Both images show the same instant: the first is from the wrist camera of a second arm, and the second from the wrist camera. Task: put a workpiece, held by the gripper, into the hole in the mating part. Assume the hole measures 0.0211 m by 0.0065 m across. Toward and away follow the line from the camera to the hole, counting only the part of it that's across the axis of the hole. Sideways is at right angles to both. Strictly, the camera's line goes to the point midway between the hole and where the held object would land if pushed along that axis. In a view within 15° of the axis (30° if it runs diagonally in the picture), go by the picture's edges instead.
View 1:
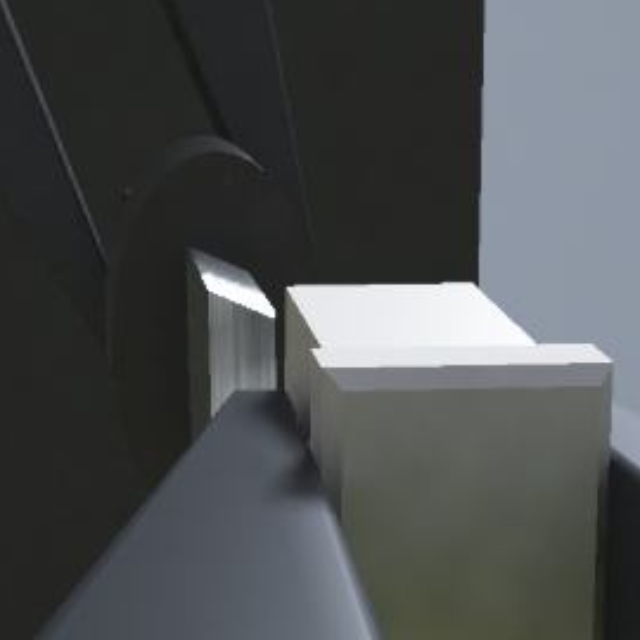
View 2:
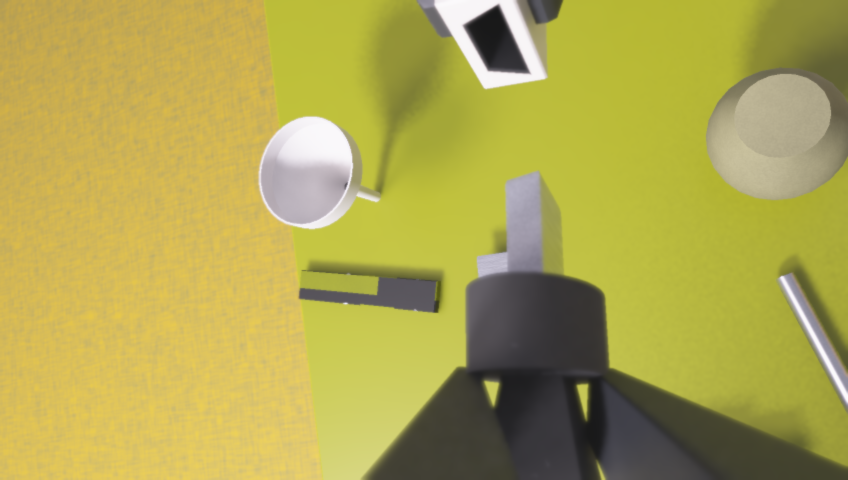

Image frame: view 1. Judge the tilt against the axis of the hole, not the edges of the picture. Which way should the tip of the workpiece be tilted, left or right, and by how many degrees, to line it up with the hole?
Left, 2 degrees
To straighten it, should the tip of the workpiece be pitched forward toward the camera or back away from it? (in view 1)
The tip should be pitched back away from the camera.
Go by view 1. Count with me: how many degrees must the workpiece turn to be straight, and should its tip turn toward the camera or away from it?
2 degrees, away from the camera.
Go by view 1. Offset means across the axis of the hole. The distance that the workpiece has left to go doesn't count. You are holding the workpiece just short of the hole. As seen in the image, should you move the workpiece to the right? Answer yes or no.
Yes
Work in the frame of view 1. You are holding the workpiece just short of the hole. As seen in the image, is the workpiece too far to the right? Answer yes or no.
No
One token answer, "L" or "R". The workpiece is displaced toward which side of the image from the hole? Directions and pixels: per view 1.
L
